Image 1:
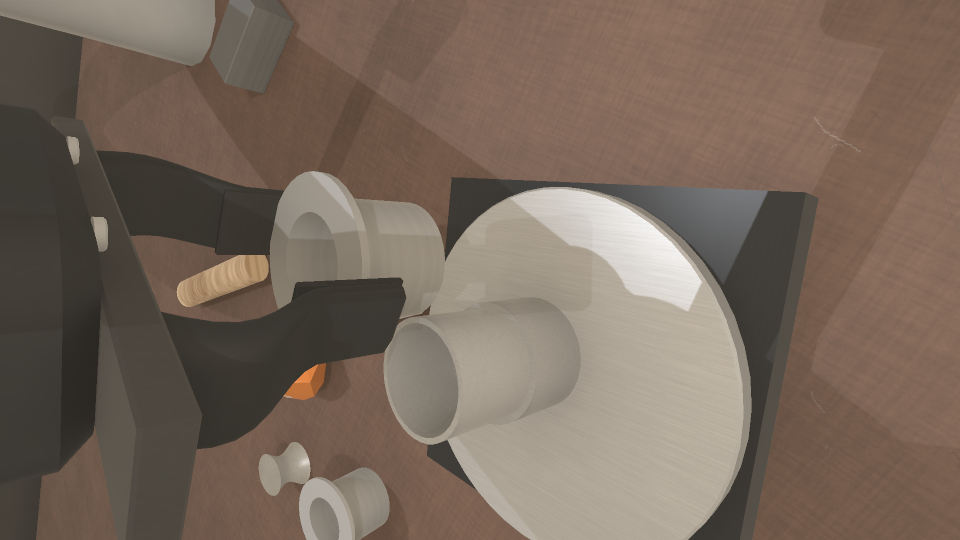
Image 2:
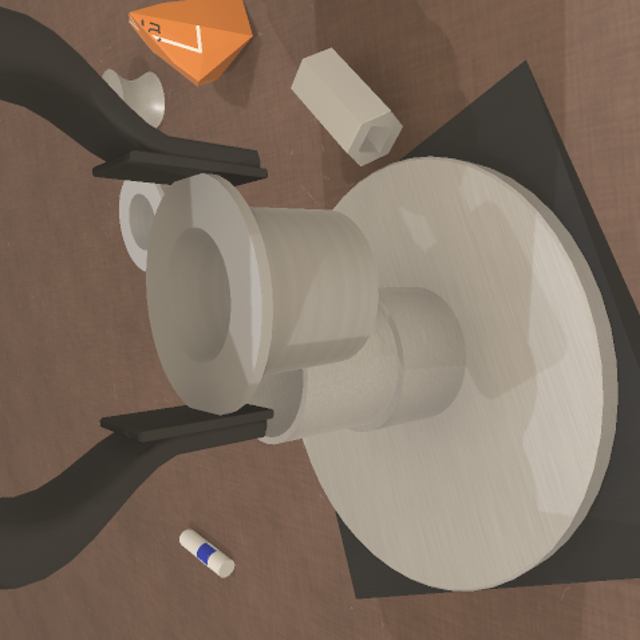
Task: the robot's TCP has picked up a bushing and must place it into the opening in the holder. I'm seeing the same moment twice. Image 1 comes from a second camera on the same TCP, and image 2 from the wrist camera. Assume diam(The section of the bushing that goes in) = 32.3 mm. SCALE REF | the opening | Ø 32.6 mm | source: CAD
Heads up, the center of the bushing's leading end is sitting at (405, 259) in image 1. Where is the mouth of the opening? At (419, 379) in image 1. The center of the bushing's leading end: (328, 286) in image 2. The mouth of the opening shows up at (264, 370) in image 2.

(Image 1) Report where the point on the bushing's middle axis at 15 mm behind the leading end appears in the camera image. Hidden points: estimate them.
(361, 261)

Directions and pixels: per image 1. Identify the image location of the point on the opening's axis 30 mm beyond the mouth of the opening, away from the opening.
(320, 404)

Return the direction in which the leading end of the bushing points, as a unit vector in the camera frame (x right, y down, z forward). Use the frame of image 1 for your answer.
[0.67, -0.05, 0.74]

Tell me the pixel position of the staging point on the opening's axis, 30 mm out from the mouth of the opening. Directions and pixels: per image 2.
(140, 385)

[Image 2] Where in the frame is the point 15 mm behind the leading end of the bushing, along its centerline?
(266, 290)

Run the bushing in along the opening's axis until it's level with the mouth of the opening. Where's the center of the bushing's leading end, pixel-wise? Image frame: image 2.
(333, 286)

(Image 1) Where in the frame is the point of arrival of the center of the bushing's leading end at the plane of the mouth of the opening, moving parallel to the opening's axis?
(410, 259)

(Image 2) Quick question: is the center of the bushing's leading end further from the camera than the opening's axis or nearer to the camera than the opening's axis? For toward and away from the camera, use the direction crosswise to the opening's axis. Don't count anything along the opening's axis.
nearer

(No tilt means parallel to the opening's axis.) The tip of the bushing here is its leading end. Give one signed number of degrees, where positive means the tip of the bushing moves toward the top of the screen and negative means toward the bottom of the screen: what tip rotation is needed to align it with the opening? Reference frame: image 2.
-3
